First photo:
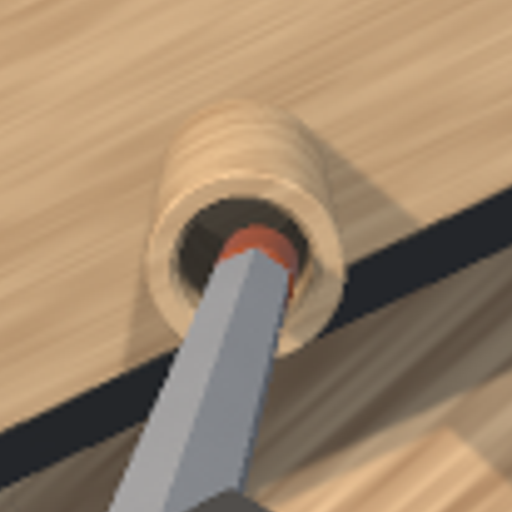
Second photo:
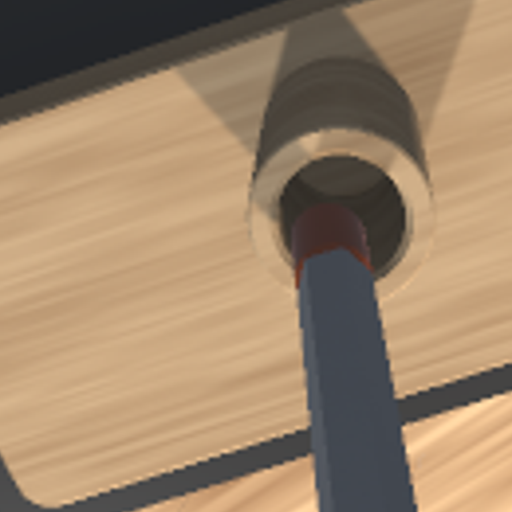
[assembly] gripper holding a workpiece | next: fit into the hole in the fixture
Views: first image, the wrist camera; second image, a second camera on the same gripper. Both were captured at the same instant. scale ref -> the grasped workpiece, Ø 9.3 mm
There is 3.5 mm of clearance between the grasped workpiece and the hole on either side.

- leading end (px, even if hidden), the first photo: (259, 263)
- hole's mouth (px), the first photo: (245, 269)
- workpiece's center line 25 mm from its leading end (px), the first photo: (244, 310)
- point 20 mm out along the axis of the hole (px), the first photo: (246, 325)
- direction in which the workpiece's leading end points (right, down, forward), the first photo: [0.14, -0.04, 0.99]
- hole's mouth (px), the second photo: (341, 221)
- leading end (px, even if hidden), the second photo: (327, 234)
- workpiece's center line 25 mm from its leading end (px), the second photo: (340, 327)
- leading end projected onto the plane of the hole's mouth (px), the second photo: (327, 229)
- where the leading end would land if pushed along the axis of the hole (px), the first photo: (259, 258)
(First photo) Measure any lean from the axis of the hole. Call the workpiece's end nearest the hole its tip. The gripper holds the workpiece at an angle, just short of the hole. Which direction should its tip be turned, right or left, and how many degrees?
Left, 4 degrees
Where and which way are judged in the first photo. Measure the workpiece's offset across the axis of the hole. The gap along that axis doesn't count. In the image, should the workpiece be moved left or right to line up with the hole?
Left
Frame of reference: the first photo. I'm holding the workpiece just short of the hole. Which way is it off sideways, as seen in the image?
Right.
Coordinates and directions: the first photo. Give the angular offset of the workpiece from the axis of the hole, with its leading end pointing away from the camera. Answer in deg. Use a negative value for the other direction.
+6
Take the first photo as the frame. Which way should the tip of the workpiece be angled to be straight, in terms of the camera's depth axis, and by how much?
Toward the camera, 6°
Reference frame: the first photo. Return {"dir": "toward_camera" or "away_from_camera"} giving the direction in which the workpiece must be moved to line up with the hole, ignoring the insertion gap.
{"dir": "away_from_camera"}
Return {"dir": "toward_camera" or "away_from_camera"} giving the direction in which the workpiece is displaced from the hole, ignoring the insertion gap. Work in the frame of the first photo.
{"dir": "toward_camera"}
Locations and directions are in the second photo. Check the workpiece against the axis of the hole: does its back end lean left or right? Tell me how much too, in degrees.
4 deg right
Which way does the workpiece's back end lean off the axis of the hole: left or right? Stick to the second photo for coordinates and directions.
right
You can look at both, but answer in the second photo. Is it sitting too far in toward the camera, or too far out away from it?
Too far out away from it
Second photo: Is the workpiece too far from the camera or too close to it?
Too far from the camera, by 1.2 mm.
